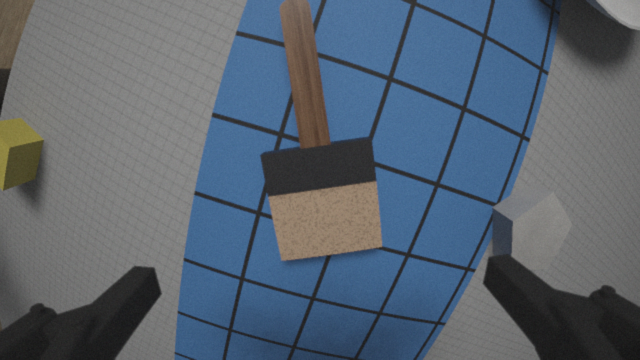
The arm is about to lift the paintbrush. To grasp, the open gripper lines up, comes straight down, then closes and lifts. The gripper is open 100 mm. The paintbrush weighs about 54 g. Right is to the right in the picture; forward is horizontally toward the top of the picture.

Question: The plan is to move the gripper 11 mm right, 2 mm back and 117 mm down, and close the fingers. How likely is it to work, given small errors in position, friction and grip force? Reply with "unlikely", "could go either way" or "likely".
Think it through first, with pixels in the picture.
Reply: Open fingertips: [258, 187] and [413, 182]
Their height above the table: 4 mm
Way in: clear.
The fingers overlap it by 9 mm from their tips.
Width at the pads: 68 mm
Once gripped, the pads press on it about 10° from head-on.
Weight: about 54 g
Center of mass: [318, 161], 16 mm horizontally from the middle of where it's gripped
The pads can hold that.
Answer: likely

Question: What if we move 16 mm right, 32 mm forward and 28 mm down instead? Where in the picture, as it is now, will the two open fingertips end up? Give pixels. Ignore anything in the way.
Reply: [222, 161] and [498, 154]

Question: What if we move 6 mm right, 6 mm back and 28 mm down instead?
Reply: [205, 258] and [462, 248]

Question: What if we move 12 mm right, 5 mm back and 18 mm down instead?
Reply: [211, 270] and [486, 256]
